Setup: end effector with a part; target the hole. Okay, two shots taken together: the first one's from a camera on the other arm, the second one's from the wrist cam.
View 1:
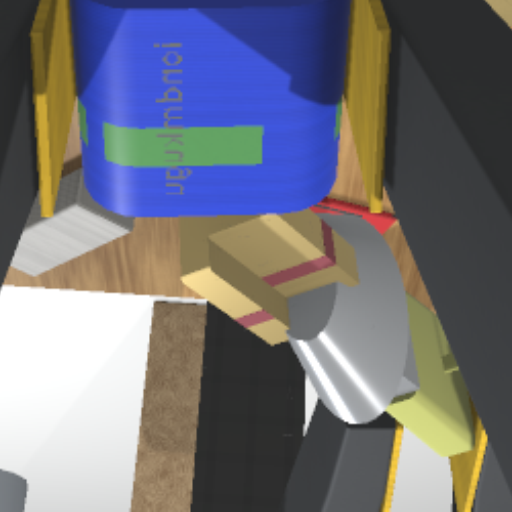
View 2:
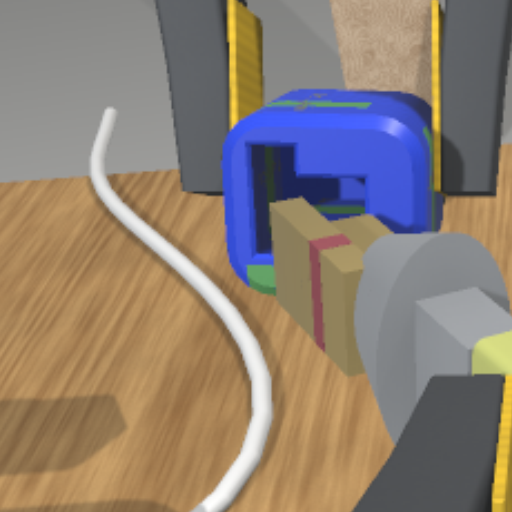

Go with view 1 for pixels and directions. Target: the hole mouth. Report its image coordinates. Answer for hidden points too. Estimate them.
(191, 146)
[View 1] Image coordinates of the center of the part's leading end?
(223, 211)
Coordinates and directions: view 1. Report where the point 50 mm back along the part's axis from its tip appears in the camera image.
(380, 336)
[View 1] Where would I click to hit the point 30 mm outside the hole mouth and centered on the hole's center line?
(192, 296)
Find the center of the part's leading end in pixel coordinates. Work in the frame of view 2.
(321, 240)
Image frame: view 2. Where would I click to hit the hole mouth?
(308, 202)
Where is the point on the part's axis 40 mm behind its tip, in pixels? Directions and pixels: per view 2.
(449, 359)
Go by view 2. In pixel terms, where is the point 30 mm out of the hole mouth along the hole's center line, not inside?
(269, 245)
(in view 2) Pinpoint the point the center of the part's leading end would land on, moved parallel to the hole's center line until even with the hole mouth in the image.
(337, 219)
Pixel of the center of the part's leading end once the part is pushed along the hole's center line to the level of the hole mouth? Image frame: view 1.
(224, 131)
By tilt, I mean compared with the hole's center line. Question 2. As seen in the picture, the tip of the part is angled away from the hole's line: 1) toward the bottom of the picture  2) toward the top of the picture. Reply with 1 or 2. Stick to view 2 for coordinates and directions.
2
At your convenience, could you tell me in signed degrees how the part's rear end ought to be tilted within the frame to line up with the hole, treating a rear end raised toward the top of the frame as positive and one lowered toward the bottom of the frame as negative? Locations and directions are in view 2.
+11.9°
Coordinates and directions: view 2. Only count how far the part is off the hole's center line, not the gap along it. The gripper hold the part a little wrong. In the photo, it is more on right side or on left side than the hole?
Right side
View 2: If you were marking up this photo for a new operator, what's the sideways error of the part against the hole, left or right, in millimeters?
Right, 4.4 mm
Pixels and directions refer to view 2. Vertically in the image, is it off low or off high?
Low
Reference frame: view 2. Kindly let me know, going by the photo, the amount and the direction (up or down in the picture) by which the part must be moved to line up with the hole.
Up, 2.8 mm
